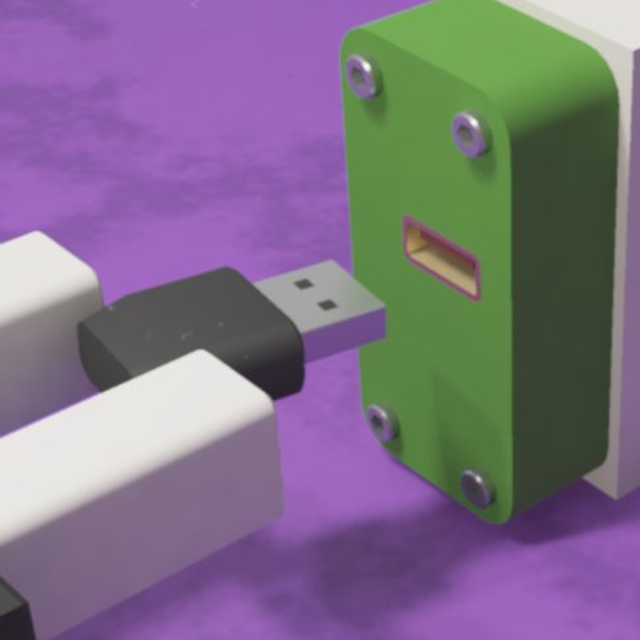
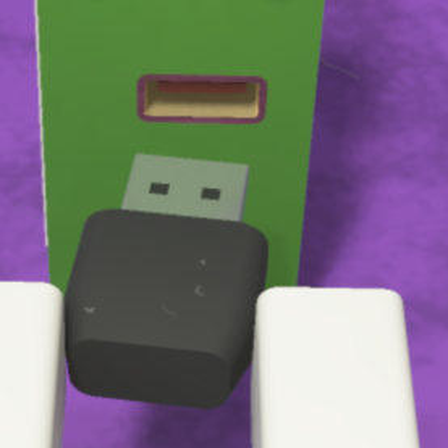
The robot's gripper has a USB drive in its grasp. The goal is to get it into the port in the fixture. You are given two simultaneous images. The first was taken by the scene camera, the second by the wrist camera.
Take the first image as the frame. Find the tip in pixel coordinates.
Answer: [359, 298]
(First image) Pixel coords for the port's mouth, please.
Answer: [441, 258]
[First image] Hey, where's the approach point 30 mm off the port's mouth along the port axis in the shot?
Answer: [228, 355]
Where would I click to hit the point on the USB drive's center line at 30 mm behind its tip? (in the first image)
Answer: [113, 374]
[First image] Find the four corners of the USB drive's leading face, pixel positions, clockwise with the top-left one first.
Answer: [332, 258], [387, 304], [387, 338], [333, 291]
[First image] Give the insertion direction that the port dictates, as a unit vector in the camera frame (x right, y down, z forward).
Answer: [0.69, -0.39, 0.60]
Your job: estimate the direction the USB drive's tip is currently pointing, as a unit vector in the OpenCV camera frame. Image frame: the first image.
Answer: [0.78, -0.30, 0.55]
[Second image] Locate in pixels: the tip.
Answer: [191, 174]
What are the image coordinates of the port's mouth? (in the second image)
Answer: [201, 99]
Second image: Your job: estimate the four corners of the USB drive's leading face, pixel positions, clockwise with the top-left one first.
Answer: [135, 151], [249, 163], [247, 197], [134, 186]
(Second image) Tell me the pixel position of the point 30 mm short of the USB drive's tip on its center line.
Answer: [149, 371]
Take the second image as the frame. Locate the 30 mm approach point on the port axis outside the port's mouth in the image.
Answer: [202, 290]
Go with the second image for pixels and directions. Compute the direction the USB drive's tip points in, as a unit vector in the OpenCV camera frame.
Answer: [0.14, -0.69, 0.71]
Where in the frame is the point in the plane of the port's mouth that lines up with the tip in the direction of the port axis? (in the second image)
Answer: [191, 107]
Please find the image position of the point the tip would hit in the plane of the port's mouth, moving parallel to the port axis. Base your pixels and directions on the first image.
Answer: [435, 263]
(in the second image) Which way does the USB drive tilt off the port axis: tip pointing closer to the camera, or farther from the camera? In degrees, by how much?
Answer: Farther, 3°
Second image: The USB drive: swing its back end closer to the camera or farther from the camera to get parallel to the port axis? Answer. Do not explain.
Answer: Farther
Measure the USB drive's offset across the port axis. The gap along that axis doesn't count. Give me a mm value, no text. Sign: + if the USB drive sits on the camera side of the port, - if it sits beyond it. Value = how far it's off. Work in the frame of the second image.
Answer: -1
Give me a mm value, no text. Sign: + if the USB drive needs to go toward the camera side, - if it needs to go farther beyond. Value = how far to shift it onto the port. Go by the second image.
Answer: 1
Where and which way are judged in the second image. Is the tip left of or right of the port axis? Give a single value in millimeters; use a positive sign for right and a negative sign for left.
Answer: -1
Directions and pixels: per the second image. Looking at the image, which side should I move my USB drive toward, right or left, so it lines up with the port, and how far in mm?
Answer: Right, 1 mm
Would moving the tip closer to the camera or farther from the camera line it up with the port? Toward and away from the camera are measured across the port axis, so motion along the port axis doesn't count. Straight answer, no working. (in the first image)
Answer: Closer
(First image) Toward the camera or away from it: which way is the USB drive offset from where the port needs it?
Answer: Away
